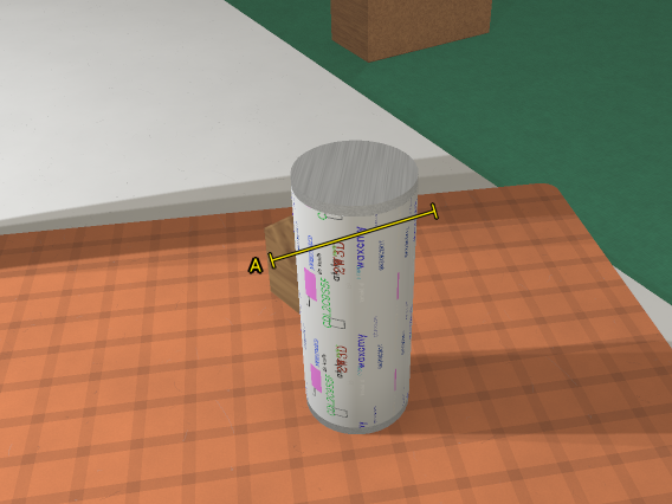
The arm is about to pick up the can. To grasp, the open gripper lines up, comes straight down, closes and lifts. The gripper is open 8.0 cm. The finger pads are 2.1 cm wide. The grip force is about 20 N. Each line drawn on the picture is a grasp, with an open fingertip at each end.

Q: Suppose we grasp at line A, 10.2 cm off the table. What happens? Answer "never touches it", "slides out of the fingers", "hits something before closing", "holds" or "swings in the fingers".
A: holds
